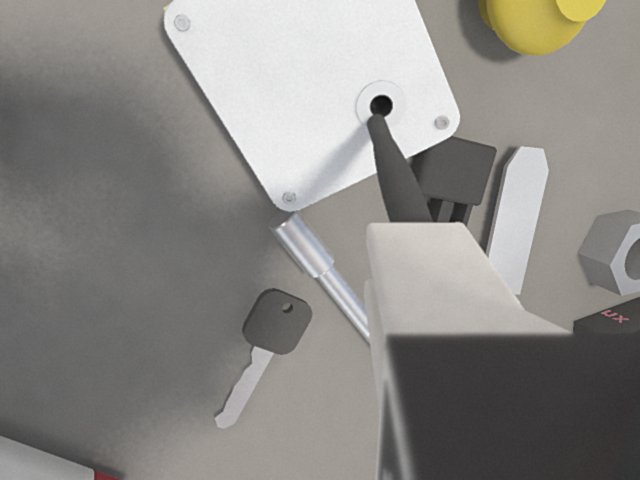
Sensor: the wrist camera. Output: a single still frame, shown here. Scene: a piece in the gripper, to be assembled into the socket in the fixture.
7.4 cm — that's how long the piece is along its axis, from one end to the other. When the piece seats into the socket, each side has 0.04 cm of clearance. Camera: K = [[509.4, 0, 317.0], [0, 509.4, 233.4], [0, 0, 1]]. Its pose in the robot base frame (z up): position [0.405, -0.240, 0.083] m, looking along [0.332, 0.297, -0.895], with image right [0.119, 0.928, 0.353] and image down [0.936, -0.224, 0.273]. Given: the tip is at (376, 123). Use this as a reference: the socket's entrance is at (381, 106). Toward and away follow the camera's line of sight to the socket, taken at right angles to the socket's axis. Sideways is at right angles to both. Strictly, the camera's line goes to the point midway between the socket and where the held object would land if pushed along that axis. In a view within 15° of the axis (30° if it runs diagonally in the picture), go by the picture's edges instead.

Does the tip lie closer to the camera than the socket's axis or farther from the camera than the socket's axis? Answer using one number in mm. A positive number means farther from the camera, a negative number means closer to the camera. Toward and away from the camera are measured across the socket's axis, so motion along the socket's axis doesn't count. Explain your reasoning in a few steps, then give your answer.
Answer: Tip at (376, 123), socket at (381, 106)
Gap along the axis ≈ 0.5 mm
Pushed straight in, it lands at (376, 122)
Its miss has a component of 12.9 px farther from the camera
Scale that way ≈ 3.45 px/mm
Offset = 12.9 / 3.45 = 3.7 mm
=> 3.7
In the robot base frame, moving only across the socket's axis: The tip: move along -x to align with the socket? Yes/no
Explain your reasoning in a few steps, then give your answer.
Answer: Move right ≈ 3.0 mm, along [-0.29, 0.87, 0.40]
Move farther from the camera ≈ -3.7 mm, along [0.94, 0.33, -0.03]
x: 3.0 × -0.29 + -3.7 × 0.94 = -4.3 mm
=> Yes
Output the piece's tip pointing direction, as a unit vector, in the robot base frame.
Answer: [-0.27, 0.33, -0.90]
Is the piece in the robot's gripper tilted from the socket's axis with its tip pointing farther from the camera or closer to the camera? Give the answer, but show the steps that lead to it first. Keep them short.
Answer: If it were straight, the piece would be seen about 17° from end-on
It's seen about 25° from end-on
Its back end leans 25 - 17 = 8° farther from the camera, so its tip points closer to the camera
=> Closer
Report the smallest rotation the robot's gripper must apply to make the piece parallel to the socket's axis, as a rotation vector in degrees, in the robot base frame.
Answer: [2, -6, -3]
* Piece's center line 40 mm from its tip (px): (401, 195)
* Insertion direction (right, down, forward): [0.00, -0.48, 0.88]
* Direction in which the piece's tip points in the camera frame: [-0.05, -0.58, 0.82]
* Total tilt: 7°
